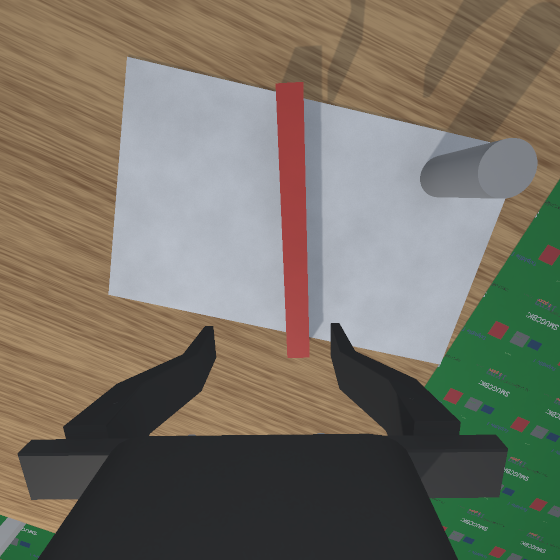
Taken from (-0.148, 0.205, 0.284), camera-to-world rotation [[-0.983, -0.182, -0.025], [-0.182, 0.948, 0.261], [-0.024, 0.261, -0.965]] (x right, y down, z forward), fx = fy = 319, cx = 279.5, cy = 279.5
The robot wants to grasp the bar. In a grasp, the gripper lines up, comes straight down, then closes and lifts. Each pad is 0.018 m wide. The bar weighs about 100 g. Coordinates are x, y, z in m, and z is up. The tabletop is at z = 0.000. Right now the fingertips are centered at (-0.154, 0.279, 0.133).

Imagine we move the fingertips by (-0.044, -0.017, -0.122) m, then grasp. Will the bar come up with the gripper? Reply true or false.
false

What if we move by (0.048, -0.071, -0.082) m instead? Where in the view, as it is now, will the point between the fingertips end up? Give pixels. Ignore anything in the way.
(228, 186)

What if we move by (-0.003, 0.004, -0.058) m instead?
(279, 310)

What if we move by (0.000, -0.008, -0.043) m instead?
(277, 300)

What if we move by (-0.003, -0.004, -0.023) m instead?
(280, 318)

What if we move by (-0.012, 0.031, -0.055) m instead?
(284, 348)

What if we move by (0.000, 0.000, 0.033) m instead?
(268, 375)

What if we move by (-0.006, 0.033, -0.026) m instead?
(273, 372)

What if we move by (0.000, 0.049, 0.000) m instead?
(256, 419)
